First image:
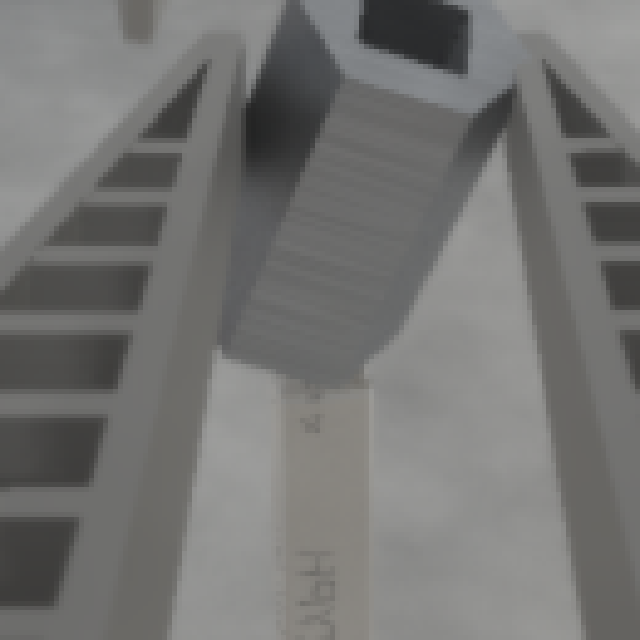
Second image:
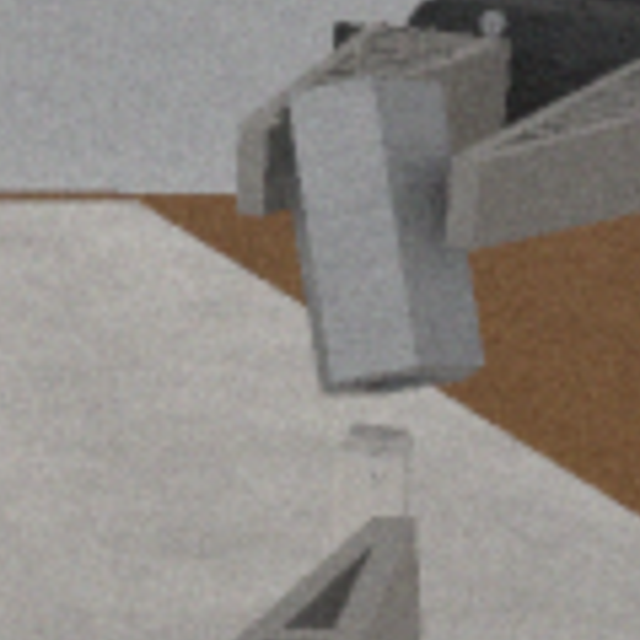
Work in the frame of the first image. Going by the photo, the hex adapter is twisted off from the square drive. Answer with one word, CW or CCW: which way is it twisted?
CW
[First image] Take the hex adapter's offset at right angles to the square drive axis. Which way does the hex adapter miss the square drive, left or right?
left
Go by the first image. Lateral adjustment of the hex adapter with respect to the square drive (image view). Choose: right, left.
Right
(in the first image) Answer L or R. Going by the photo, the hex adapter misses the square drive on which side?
L
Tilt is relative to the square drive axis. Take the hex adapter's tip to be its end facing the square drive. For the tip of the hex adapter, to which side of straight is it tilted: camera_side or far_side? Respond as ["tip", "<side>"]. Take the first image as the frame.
["tip", "far_side"]
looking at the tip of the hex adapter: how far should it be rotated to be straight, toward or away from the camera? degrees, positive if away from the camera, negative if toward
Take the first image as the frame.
-19°
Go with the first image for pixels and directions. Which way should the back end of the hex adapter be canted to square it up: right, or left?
It should be canted left.
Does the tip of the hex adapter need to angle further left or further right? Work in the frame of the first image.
Further right
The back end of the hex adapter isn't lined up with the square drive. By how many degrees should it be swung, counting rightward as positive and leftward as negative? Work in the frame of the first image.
-18°
